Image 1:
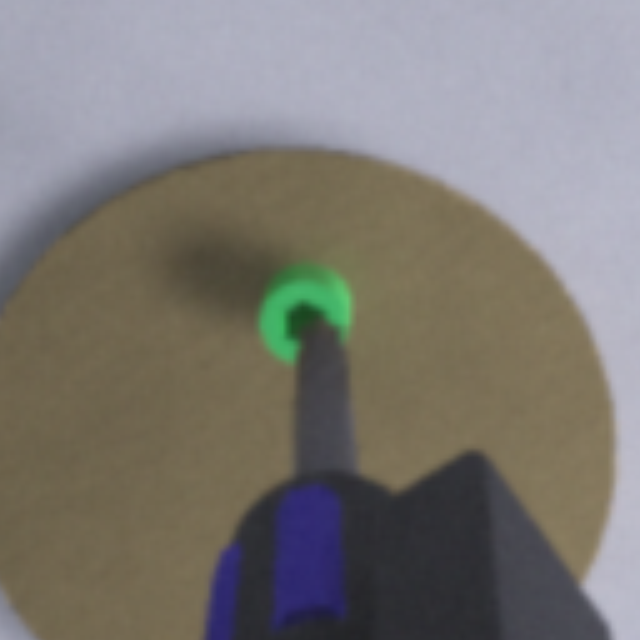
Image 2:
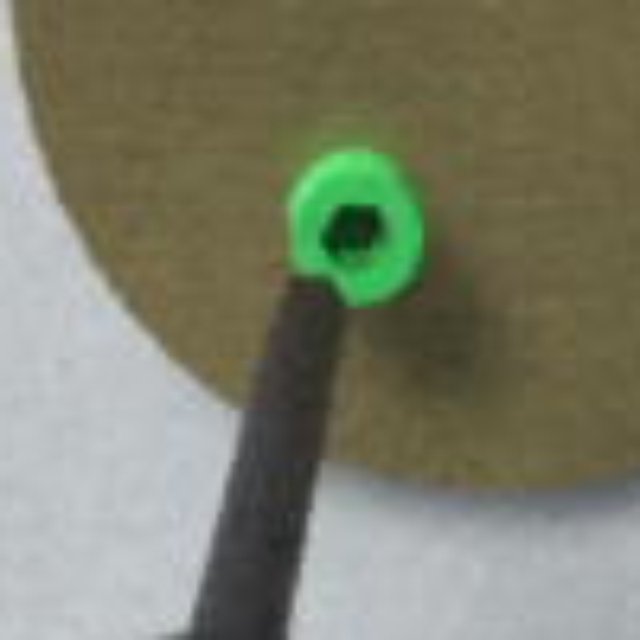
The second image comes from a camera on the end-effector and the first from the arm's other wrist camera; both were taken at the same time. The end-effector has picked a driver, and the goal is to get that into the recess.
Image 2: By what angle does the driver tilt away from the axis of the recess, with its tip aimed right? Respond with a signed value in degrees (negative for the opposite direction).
+5.0
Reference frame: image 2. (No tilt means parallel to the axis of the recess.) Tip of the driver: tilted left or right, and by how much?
Right by 5.0°
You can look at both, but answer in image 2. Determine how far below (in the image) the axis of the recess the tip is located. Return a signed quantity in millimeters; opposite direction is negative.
+1.6
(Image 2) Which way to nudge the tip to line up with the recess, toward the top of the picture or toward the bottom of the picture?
Up
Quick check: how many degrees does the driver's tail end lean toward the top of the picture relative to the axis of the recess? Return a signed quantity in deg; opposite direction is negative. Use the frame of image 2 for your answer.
-3.8
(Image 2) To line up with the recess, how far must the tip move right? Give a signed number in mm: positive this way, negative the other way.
+4.4
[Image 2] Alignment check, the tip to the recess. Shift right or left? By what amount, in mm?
Right, 4.4 mm
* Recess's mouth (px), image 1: (304, 323)
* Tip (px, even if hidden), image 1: (321, 340)
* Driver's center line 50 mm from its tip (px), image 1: (324, 450)
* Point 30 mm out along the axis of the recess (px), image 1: (295, 400)
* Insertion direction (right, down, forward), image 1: [-0.10, -0.28, 0.95]
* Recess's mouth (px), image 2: (356, 238)
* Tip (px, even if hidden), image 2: (312, 305)
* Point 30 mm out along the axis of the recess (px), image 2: (366, 325)
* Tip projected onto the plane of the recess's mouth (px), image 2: (309, 255)
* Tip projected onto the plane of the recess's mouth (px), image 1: (324, 298)
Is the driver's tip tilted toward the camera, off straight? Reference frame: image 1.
No.
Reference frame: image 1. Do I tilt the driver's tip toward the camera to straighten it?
Yes.
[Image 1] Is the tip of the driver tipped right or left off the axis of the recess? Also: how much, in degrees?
Left, 1.5°
